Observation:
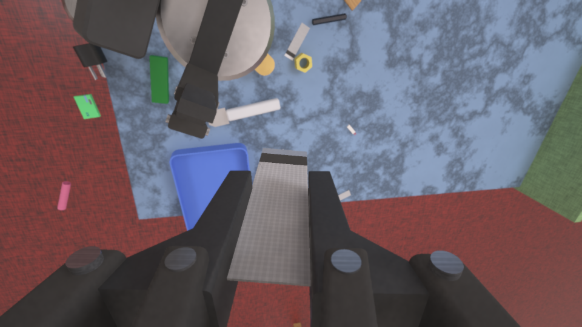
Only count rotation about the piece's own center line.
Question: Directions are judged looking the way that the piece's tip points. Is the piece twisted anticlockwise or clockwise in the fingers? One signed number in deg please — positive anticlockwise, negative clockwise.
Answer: -5

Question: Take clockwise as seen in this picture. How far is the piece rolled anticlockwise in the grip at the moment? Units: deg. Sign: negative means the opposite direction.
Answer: -5

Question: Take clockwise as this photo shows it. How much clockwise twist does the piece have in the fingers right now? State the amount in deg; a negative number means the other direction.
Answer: +5
